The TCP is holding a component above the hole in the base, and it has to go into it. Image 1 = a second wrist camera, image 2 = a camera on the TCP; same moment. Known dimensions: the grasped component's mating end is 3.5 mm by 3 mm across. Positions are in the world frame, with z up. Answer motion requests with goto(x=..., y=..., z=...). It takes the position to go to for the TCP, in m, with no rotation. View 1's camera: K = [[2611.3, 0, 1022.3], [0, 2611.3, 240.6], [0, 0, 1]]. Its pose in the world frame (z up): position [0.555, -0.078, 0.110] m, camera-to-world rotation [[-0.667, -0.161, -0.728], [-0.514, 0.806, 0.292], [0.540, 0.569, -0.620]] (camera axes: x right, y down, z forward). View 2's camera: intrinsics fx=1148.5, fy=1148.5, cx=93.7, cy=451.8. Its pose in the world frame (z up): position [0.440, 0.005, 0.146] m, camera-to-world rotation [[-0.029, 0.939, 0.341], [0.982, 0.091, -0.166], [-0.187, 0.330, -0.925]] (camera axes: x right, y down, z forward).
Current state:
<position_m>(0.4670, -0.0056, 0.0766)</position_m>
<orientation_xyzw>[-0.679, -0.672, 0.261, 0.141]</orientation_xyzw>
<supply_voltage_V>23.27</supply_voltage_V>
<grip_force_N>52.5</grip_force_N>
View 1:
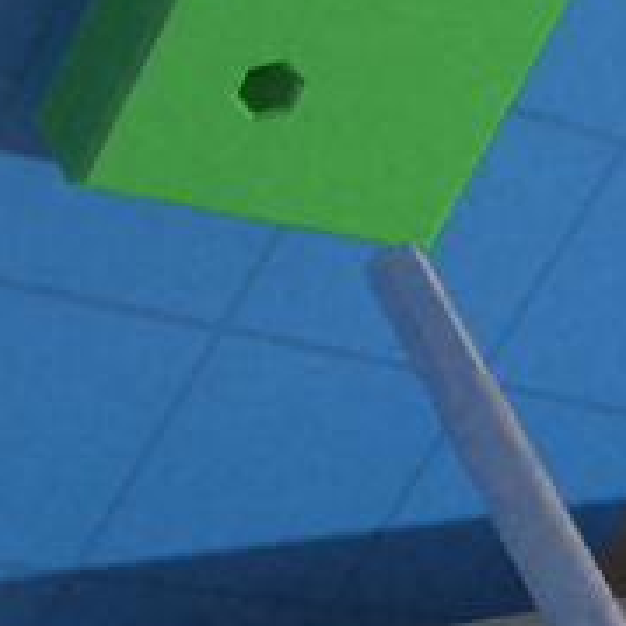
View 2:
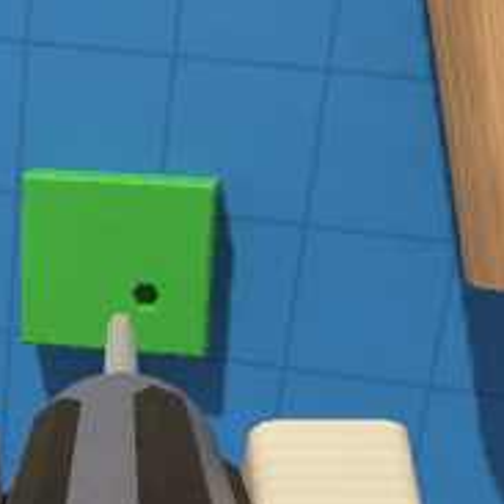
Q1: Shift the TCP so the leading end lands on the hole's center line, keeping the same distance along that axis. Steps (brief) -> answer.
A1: Now at (0.4670, -0.0056, 0.0766)
Move by (0.0000, 0.0005, 0.0000)
x: 0.4670 + 0.0000 = 0.4670
y: -0.0056 + 0.0005 = -0.0051
z: 0.0766 + 0.0000 = 0.0766
Final answer: goto(x=0.4670, y=-0.0051, z=0.0766)
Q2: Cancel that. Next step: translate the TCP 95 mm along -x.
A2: goto(x=0.3720, y=-0.0056, z=0.0766)
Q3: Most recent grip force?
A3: 52.5 N
